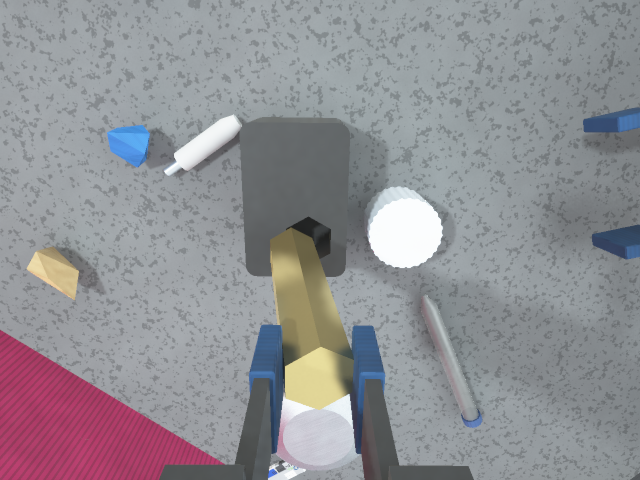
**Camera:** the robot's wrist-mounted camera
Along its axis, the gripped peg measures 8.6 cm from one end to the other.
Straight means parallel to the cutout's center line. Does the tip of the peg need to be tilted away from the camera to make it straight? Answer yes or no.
yes

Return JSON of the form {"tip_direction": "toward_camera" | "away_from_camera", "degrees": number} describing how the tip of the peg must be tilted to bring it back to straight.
{"tip_direction": "away_from_camera", "degrees": 3.4}

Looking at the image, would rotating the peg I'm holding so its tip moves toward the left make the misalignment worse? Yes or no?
Yes

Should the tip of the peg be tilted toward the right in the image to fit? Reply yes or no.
yes

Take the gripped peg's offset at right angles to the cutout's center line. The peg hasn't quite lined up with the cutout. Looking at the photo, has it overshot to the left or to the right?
It has overshot to the left.

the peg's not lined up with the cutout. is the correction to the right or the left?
to the right
